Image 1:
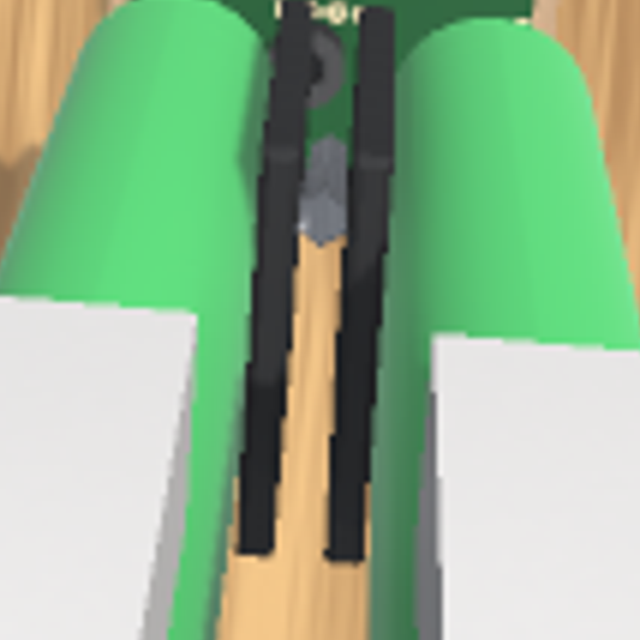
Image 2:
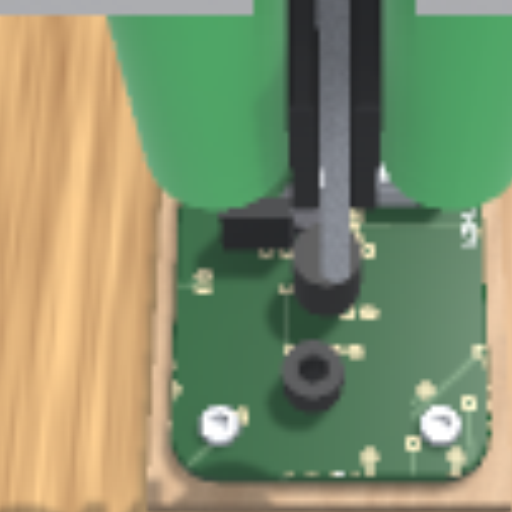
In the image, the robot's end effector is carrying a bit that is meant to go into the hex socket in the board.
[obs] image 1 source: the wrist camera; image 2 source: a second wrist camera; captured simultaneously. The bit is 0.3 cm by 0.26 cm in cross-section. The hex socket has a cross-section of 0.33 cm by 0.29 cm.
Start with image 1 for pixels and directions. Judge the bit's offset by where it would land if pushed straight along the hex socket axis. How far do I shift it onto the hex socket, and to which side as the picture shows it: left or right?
2.5 mm to the left
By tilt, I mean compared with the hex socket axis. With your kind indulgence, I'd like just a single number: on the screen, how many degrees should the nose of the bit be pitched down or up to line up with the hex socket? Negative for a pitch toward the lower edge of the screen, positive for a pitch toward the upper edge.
+12°
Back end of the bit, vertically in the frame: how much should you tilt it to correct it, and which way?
12°, down
